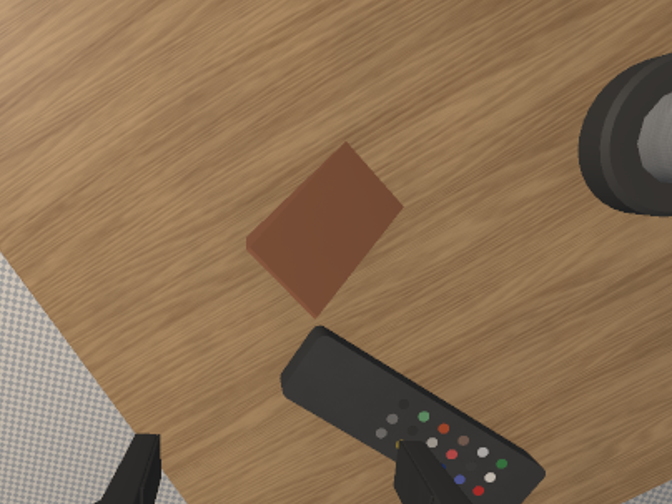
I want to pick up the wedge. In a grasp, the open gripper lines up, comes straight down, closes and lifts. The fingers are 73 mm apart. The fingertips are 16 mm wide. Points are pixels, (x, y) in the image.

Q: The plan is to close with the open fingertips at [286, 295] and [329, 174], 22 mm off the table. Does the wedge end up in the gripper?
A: No
